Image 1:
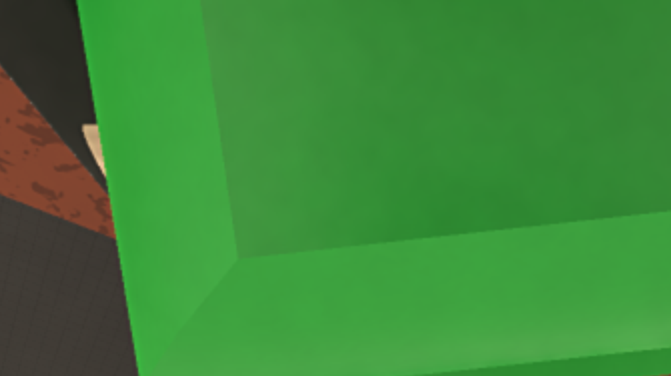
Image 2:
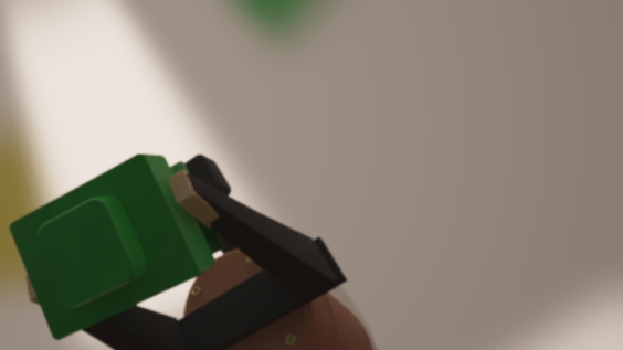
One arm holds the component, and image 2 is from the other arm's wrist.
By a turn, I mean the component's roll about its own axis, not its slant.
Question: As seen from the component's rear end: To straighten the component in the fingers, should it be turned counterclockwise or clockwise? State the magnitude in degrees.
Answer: Clockwise, 6.2°
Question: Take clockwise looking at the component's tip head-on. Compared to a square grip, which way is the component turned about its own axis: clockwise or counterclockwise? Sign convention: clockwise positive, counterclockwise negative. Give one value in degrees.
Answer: +6.2
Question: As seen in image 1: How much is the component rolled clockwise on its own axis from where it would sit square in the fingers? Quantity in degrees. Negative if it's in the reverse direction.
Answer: -6.2
